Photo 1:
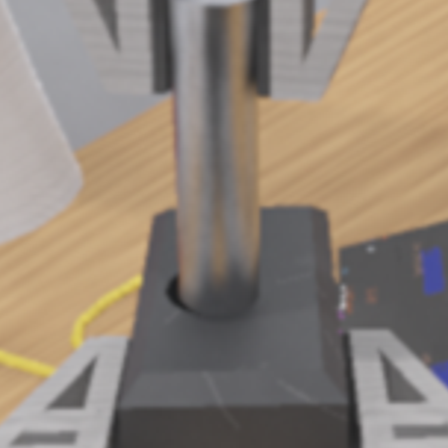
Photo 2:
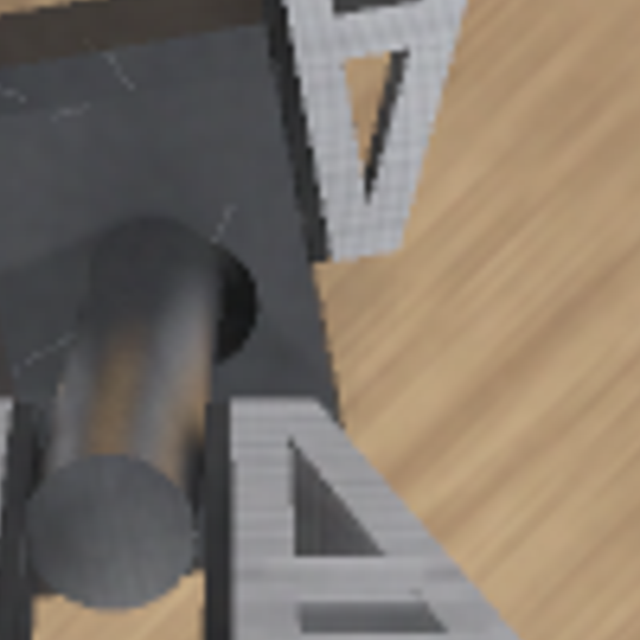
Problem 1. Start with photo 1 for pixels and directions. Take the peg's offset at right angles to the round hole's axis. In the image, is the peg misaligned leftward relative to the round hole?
No
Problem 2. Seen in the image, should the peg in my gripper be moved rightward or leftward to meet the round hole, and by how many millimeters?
Leftward, 1.3 mm
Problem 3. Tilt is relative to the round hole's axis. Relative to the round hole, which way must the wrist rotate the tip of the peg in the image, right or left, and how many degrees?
Right, 1.7 degrees
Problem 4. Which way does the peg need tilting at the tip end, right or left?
Right
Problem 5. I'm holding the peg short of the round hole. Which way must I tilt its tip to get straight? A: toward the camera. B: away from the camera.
A
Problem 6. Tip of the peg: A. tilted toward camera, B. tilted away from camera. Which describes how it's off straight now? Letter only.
B
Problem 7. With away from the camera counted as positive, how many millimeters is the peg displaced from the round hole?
-2.6 mm
